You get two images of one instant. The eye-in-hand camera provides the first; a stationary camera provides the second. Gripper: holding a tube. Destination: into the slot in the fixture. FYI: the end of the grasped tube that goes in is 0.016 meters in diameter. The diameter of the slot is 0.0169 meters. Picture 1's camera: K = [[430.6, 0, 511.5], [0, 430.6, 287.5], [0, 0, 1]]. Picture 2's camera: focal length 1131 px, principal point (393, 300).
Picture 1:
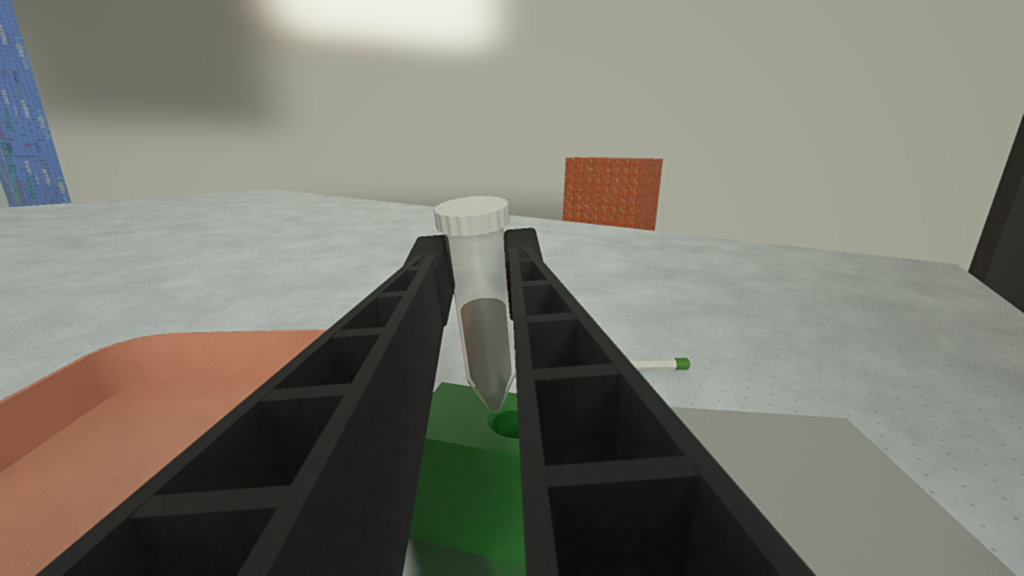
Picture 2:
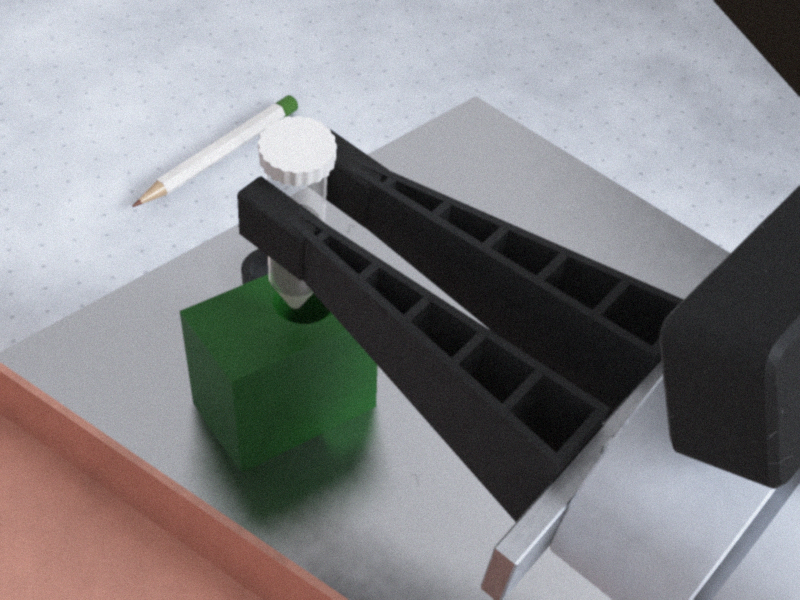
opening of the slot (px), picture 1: (516, 419)
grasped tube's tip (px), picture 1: (495, 408)
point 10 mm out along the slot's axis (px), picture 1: (516, 394)
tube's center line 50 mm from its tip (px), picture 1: (479, 274)
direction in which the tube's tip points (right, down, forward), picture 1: [0.07, 0.90, 0.44]
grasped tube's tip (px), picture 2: (295, 303)
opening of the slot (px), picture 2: (304, 301)
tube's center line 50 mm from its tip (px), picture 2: (296, 195)
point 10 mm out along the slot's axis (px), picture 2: (304, 278)
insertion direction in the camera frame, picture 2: [-0.03, 0.71, 0.71]
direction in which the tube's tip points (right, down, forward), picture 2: [-0.08, 0.58, 0.81]
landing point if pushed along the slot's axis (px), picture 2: (295, 318)
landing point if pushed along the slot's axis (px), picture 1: (494, 425)

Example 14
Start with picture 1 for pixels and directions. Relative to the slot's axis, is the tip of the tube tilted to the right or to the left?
right

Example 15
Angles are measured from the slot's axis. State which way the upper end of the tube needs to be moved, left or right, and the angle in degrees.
Right, 5 degrees

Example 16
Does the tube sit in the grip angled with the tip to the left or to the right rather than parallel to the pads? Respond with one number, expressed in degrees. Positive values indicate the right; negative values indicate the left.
0

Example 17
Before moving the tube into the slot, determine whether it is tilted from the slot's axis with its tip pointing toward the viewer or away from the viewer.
away

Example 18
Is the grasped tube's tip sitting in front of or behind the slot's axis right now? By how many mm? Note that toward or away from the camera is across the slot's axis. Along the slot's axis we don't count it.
in front, 3 mm
